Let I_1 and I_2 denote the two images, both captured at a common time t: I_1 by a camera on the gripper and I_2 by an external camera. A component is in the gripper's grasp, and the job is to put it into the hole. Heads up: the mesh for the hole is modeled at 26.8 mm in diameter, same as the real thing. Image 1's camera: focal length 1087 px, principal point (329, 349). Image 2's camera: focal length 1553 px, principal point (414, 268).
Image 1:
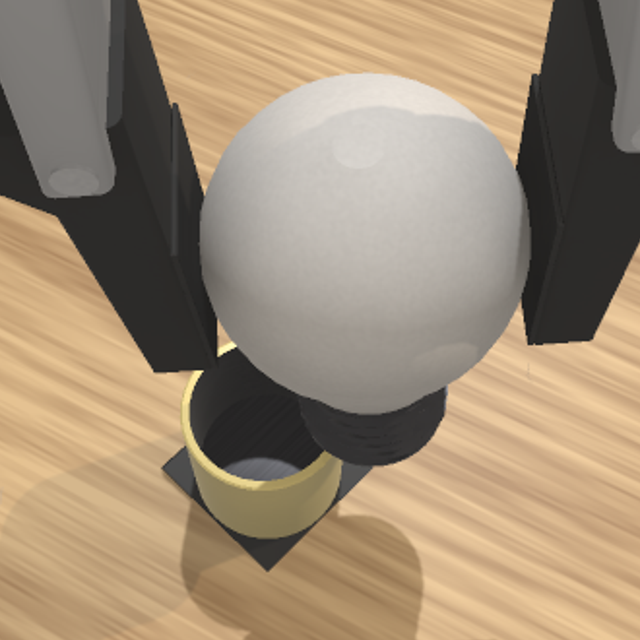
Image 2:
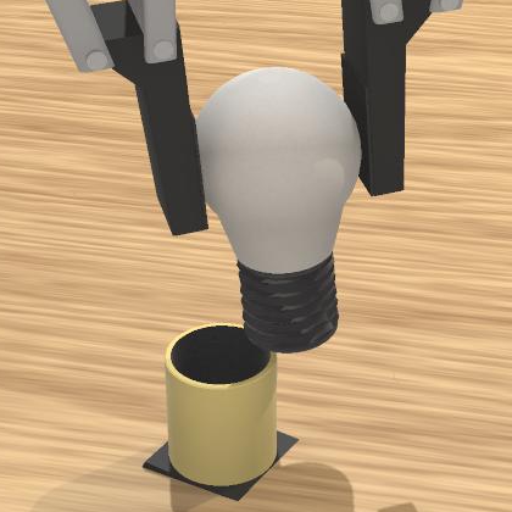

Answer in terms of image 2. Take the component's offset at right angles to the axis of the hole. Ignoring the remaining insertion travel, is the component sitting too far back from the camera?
Yes.
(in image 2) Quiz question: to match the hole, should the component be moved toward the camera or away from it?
Toward it
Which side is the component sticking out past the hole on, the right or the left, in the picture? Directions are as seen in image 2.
right
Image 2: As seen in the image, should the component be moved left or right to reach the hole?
Left
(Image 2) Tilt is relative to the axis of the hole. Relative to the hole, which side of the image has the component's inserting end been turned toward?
Right
